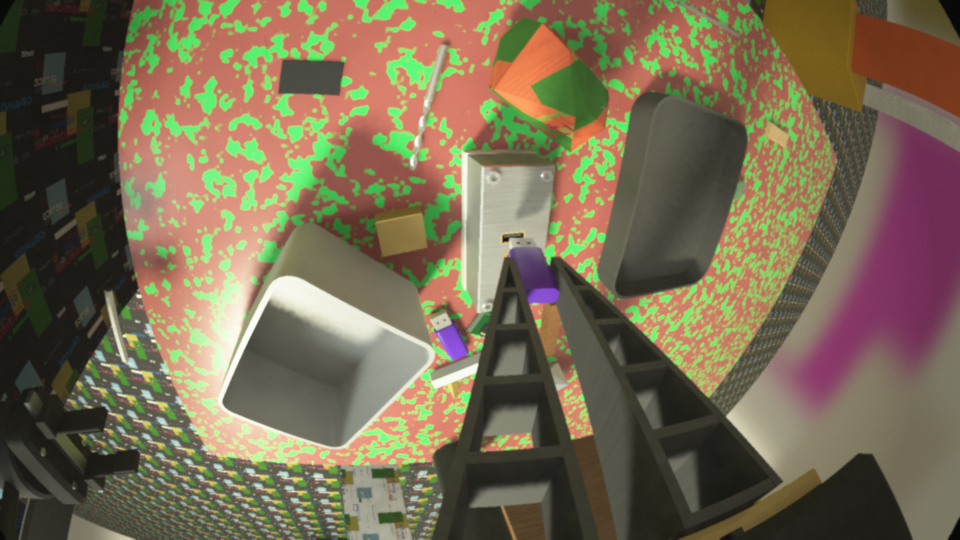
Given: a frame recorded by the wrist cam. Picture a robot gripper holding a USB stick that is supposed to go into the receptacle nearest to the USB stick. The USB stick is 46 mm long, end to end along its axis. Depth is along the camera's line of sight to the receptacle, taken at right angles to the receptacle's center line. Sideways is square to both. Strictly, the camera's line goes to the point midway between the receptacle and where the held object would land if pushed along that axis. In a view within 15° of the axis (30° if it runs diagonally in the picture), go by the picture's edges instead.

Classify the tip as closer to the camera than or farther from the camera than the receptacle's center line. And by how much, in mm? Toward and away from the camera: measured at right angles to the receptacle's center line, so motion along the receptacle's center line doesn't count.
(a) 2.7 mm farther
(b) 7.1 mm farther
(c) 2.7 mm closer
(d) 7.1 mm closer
c
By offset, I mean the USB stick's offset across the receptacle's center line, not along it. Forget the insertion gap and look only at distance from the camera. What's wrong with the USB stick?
Too close to the camera.
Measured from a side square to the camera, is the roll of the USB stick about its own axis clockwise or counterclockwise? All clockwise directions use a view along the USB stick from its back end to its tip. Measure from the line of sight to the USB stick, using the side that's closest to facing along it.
clockwise
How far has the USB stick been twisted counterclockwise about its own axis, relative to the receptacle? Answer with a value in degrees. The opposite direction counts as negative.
1
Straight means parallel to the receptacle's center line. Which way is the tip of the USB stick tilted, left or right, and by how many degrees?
Right, 11 degrees
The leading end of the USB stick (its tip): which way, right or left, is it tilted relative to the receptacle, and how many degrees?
Right, 11°
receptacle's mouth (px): [513, 237]
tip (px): [521, 241]
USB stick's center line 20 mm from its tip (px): [528, 262]
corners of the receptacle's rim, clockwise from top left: [502, 234], [524, 232], [523, 240], [501, 242]
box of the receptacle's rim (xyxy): [501, 232, 524, 242]
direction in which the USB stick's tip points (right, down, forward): [-0.04, -0.54, 0.84]
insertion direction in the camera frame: [-0.29, -0.52, 0.80]
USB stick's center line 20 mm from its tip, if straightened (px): [538, 261]
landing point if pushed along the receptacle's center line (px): [512, 232]
